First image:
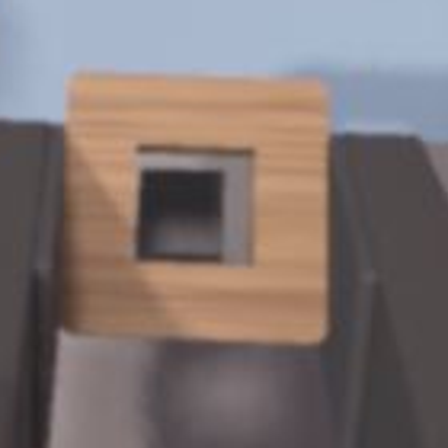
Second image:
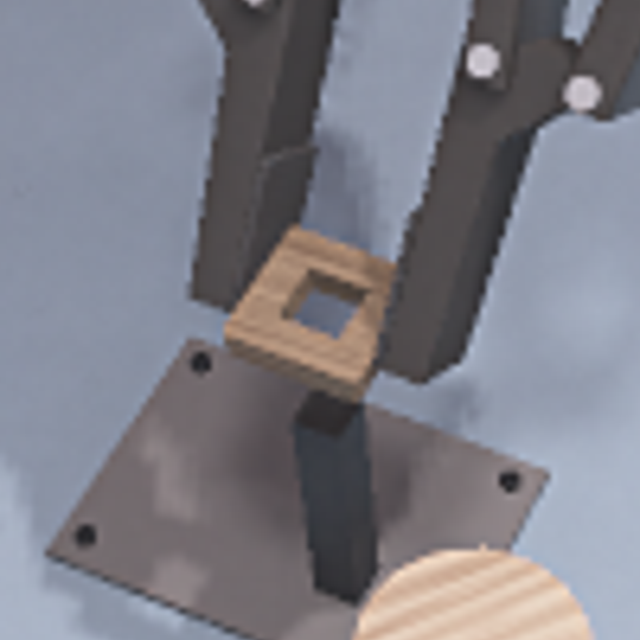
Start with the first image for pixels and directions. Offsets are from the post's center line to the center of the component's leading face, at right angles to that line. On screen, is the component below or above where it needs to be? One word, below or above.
below

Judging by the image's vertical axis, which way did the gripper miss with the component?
Down

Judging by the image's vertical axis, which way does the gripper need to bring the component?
Up
